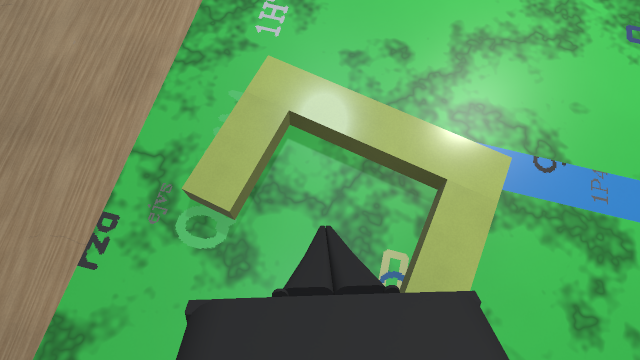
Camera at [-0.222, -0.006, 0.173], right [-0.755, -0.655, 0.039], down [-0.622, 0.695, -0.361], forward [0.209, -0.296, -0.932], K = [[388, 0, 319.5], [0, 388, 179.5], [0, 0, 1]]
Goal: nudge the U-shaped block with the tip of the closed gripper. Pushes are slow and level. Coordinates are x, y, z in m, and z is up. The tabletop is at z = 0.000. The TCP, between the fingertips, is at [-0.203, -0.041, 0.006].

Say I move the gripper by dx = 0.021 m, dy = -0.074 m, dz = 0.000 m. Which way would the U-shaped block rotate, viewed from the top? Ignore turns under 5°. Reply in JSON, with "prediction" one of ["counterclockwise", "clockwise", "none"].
{"prediction": "none"}
